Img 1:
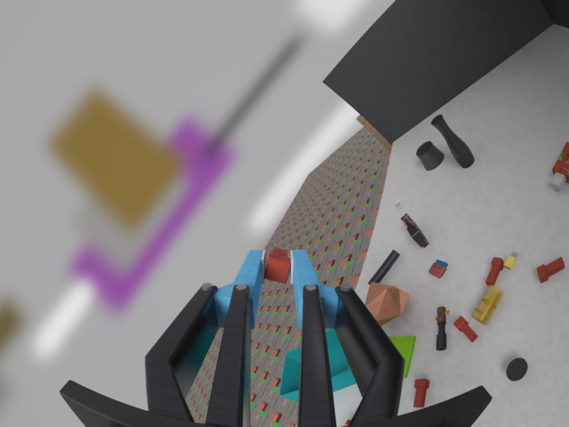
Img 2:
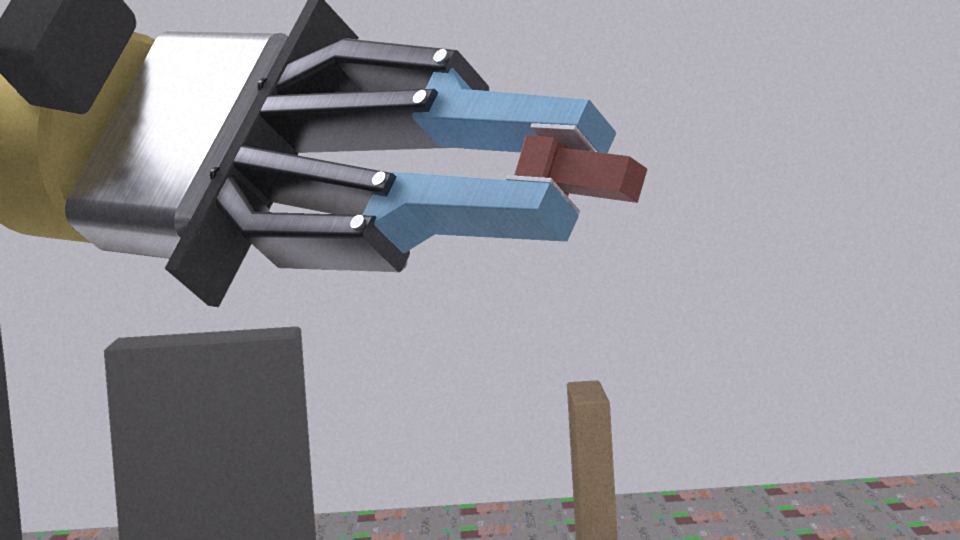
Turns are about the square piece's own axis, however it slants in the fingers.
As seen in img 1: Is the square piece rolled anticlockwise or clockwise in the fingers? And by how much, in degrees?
14° clockwise

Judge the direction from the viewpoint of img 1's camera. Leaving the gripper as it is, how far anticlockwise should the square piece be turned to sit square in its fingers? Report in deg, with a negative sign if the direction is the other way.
+14

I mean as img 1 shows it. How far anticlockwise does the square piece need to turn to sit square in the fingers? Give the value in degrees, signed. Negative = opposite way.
+14

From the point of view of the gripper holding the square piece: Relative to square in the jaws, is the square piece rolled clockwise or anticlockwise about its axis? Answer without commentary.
Clockwise
